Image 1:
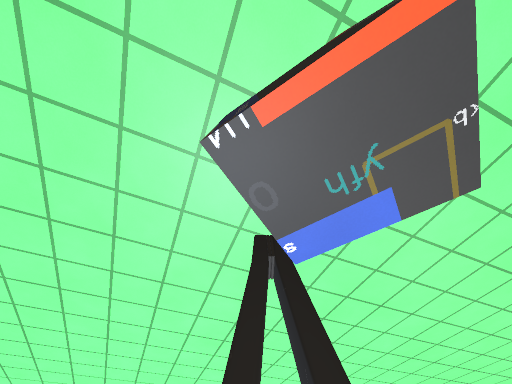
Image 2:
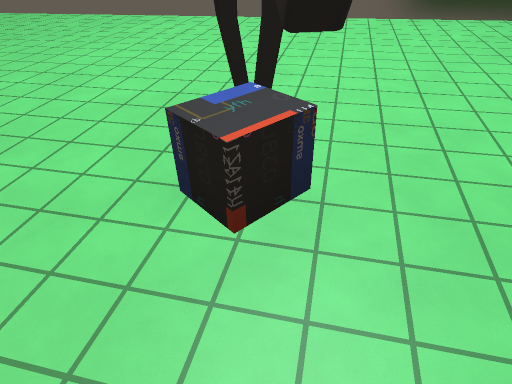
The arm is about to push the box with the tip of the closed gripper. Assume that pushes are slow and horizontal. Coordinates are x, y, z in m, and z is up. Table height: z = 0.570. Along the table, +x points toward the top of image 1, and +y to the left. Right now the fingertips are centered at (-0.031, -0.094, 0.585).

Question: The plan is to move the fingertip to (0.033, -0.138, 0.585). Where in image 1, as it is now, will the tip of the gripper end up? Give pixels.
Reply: (347, 166)

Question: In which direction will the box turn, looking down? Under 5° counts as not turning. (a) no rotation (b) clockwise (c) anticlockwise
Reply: c

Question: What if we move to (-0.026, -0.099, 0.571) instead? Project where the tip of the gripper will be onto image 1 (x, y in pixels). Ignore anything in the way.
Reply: (274, 229)

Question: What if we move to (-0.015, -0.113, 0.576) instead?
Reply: (294, 221)
